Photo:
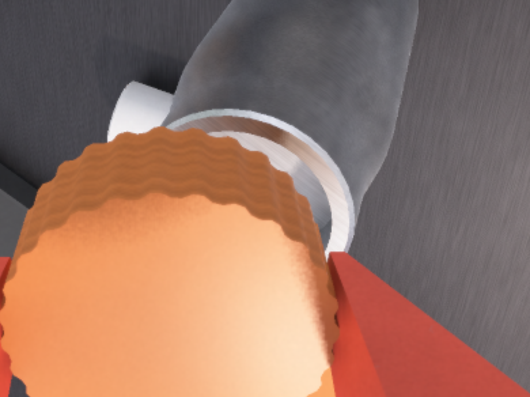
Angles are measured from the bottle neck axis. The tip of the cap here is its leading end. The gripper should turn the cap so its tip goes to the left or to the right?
So the tip goes to the right.
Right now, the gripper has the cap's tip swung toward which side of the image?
Left
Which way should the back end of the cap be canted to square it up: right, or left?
It should be canted left.
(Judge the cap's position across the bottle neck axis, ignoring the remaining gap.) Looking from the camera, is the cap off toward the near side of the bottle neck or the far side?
Near side
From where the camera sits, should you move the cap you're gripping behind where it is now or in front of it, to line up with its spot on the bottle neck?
Behind
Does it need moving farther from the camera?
Yes.
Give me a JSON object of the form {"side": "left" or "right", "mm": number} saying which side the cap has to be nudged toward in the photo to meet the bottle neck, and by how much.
{"side": "right", "mm": 9}
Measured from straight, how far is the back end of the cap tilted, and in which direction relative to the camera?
8°, toward the camera
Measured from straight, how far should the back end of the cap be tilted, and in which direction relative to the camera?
8°, away from the camera
